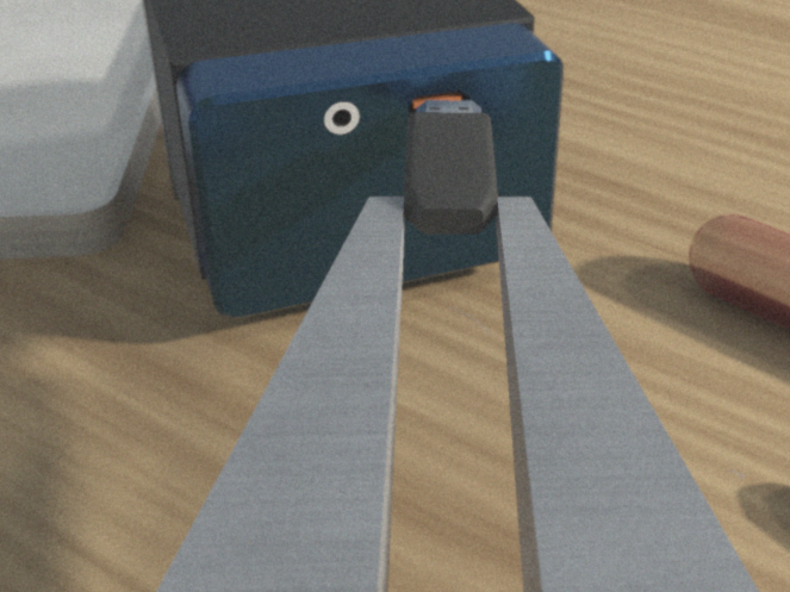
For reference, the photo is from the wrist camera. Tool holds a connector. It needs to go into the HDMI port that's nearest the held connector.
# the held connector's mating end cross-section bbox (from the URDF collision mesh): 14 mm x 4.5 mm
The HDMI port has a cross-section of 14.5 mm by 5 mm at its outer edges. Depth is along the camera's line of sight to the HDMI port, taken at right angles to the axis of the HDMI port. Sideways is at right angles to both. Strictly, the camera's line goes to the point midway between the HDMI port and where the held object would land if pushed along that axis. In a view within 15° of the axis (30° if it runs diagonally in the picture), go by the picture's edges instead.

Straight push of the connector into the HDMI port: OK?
No. Swing the connector's tail end 16° right and 12° to the far side, pivoting on its tip. Move the connector 1 mm left and 1 mm to the far side. Then slide it straight in.
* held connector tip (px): [449, 109]
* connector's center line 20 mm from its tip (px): [449, 153]
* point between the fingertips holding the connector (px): [450, 206]
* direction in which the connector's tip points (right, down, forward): [-0.08, -0.52, 0.85]
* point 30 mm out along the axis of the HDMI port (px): [489, 168]
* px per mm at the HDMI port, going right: 4.5
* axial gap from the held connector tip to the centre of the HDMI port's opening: 5 mm
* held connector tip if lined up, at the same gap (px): [446, 113]
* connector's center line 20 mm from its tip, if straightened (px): [483, 152]
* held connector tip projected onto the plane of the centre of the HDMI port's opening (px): [441, 99]
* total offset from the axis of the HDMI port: 1 mm
